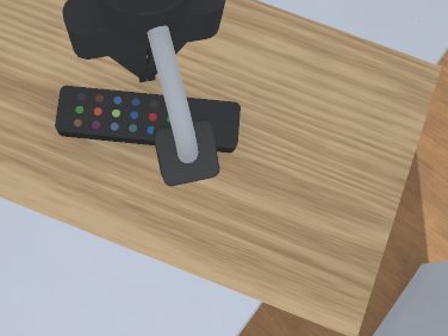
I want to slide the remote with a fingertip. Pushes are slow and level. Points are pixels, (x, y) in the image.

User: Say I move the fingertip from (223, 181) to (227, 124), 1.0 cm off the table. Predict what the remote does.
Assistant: It slides, and turns counterclockwise by about 15° (seen from above).

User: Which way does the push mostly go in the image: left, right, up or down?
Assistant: up
